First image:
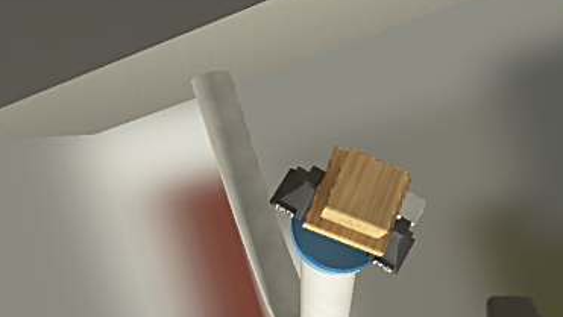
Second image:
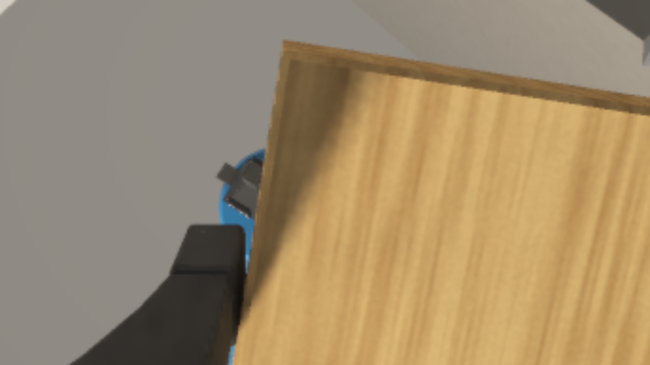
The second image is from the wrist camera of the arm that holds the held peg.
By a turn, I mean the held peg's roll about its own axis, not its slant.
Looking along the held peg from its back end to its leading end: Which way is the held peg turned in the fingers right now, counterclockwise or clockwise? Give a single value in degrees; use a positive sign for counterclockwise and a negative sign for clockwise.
-9
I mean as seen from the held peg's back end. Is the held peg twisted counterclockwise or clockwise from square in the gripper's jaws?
Clockwise
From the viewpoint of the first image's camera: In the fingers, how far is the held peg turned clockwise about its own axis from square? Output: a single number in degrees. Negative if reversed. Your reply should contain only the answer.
-9
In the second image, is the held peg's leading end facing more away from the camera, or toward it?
Away
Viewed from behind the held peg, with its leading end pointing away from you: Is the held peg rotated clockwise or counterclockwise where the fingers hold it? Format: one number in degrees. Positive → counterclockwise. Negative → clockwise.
-9
